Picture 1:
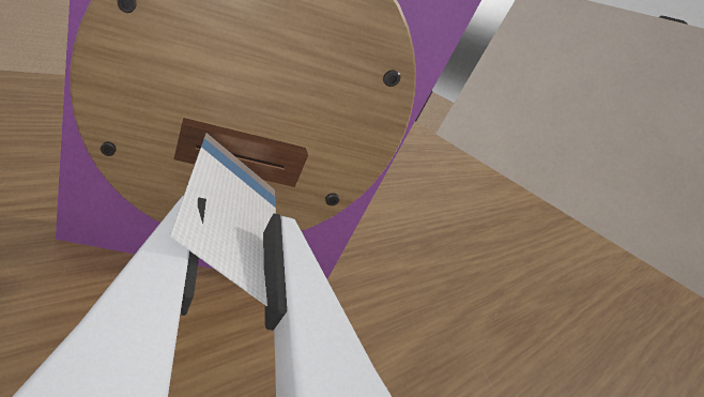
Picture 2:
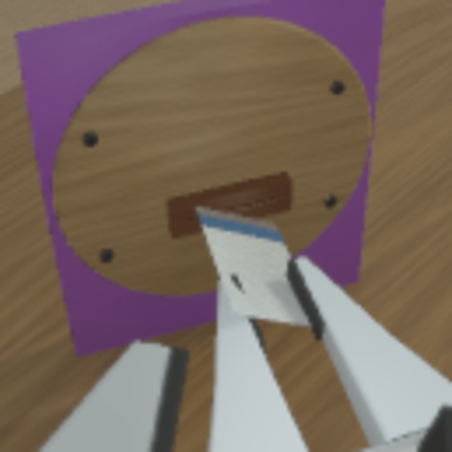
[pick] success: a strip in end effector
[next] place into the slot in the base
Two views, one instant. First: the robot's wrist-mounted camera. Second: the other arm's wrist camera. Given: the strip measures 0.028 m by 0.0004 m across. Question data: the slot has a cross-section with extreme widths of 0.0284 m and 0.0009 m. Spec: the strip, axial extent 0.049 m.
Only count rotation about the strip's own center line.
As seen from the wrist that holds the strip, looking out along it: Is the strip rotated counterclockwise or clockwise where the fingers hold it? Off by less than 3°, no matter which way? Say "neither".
clockwise

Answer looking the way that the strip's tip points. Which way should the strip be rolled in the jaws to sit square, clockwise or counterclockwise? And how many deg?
26.4° counterclockwise

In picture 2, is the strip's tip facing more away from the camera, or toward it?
away
